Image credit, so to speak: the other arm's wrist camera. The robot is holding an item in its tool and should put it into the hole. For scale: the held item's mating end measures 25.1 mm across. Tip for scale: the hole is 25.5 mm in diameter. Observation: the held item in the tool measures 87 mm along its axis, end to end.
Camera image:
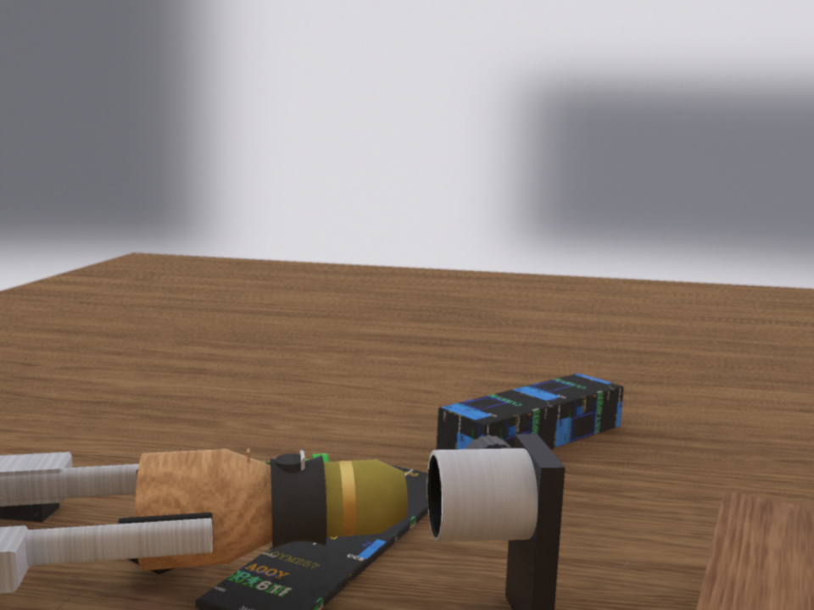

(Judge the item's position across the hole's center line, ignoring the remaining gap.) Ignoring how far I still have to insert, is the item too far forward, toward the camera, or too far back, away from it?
It's too far back.

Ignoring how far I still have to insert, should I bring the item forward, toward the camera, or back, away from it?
I should bring it forward.

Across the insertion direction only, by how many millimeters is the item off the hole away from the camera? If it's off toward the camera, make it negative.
+8.9 mm

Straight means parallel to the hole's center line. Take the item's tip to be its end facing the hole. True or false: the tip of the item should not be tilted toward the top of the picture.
True

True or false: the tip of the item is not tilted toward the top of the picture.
False

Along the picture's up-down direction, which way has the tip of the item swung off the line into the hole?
Upward

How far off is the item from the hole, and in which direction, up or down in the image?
0.7 mm up

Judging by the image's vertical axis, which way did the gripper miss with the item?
Up

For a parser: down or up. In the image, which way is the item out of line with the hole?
up
